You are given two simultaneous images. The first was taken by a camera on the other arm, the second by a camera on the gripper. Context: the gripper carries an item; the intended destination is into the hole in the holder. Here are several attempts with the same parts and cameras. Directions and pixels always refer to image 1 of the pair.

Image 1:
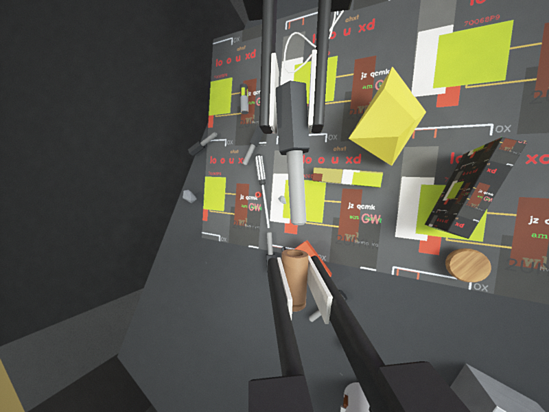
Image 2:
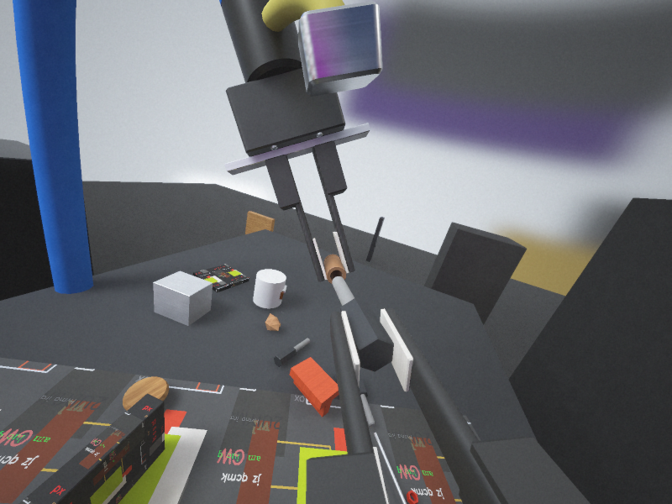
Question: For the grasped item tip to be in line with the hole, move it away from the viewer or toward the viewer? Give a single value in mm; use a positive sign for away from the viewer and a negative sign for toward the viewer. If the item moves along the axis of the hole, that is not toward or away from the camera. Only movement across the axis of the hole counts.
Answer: 3.6

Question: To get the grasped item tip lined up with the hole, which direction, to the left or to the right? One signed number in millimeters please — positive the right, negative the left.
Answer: -1.1

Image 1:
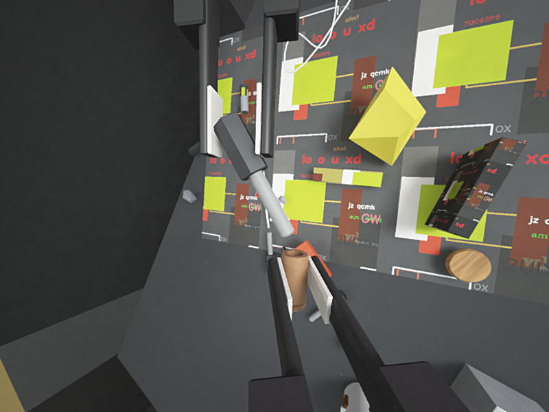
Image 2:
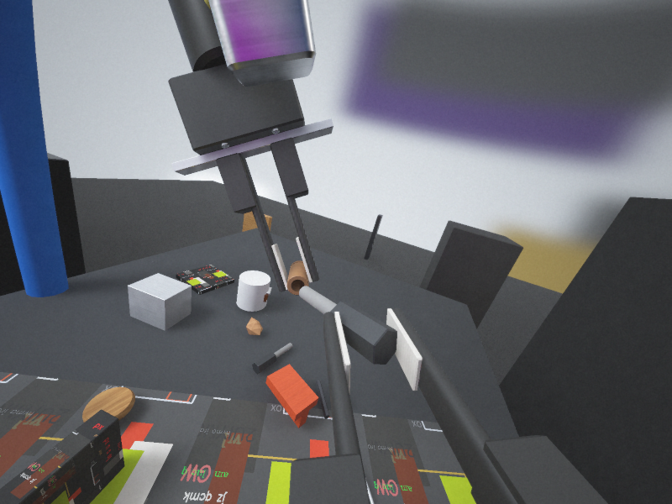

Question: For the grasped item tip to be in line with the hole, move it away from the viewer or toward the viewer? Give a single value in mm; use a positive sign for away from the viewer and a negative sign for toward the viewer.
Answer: 0.7

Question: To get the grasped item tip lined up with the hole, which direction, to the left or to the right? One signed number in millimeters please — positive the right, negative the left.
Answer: 4.4

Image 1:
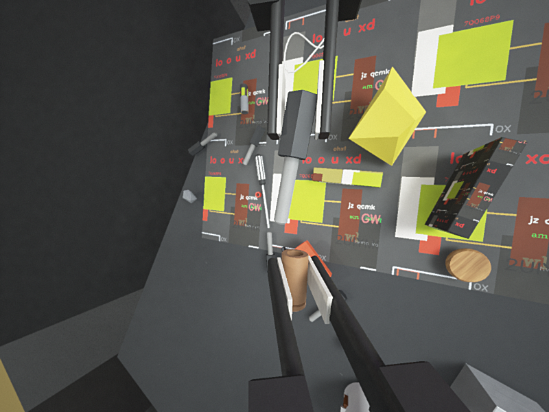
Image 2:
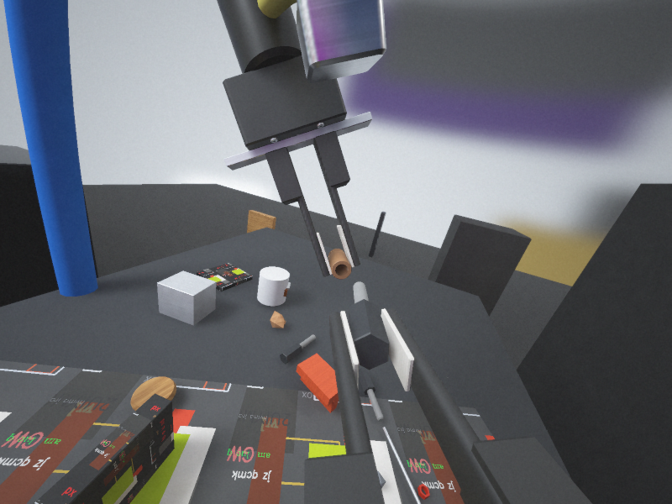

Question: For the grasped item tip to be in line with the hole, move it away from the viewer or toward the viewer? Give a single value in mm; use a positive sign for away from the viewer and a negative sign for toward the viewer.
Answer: -7.5

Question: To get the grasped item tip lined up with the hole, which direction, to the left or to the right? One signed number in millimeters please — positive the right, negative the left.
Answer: 9.8
